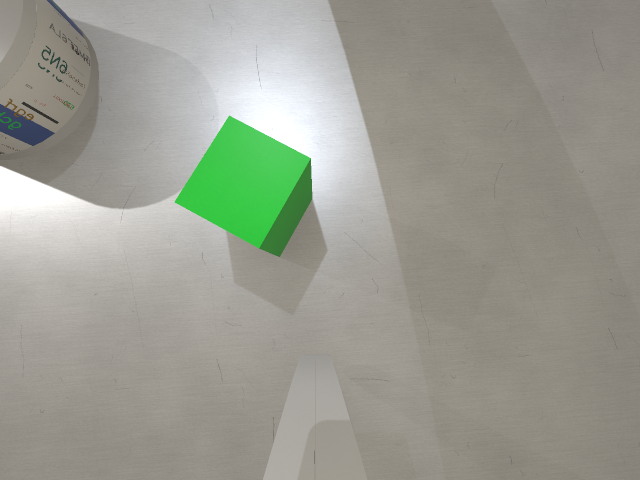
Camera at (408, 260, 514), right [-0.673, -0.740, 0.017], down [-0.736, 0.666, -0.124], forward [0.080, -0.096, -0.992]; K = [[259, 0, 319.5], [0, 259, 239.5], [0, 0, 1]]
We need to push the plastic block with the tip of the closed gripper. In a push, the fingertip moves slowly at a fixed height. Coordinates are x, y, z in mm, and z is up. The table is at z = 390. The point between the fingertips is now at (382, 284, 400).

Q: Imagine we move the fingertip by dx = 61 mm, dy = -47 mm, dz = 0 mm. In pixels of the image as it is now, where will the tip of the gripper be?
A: (301, 183)

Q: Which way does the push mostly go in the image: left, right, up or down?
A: up

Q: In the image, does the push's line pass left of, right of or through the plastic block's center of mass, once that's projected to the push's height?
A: Right of it

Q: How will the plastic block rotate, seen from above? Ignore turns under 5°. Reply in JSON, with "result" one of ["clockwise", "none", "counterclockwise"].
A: {"result": "counterclockwise"}
